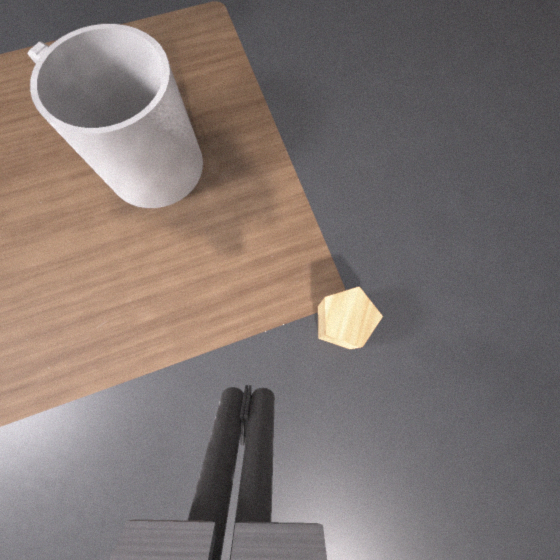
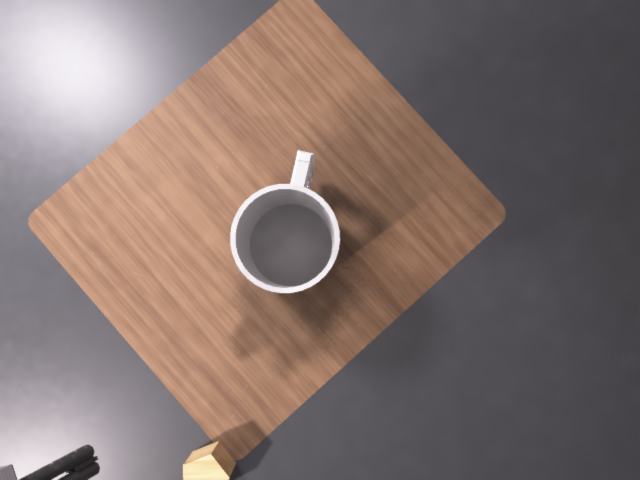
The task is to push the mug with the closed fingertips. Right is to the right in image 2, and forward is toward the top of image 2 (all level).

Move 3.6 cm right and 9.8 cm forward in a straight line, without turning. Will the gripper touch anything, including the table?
No.
